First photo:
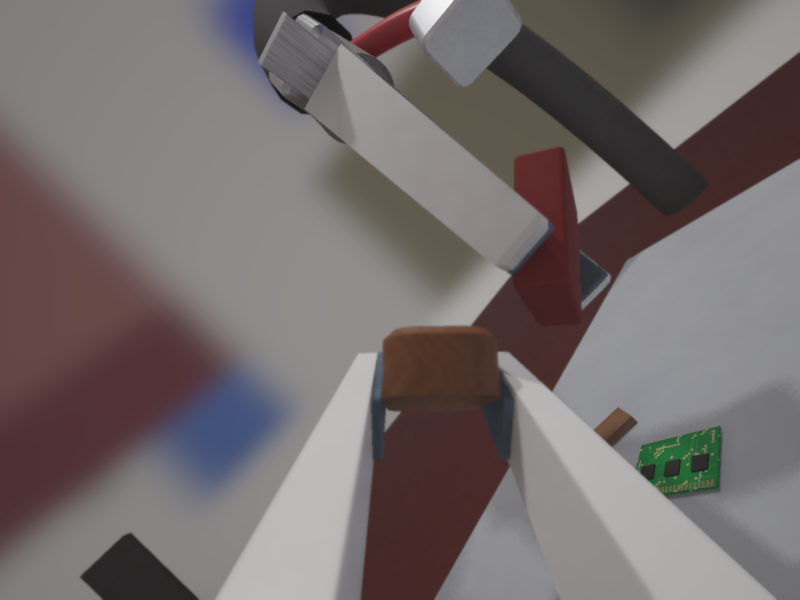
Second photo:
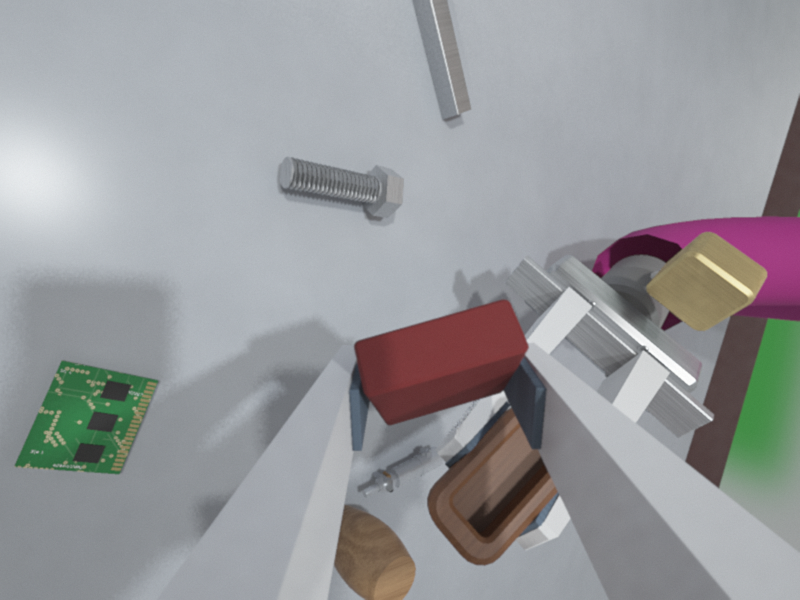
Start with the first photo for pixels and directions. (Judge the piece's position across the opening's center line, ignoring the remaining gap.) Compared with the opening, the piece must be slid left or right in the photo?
Left
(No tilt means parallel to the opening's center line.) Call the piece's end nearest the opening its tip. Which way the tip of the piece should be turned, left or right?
It should be turned to the right.
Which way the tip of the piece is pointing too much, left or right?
It points too much to the left.
